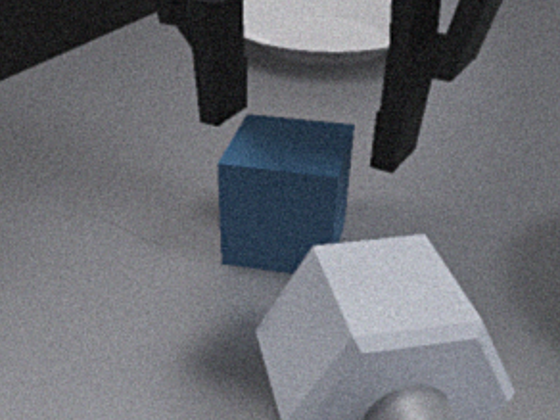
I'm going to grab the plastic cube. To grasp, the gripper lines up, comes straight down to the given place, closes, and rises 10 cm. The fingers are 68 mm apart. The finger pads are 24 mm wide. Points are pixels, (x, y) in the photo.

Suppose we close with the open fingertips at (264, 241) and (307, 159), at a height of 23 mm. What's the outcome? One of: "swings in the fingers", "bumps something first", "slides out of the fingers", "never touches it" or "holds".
holds
